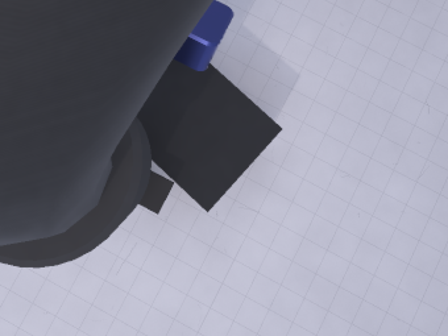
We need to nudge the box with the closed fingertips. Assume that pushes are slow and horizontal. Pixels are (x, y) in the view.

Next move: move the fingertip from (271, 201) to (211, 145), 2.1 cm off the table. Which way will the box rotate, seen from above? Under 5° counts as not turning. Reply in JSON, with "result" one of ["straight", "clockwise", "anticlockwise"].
{"result": "straight"}
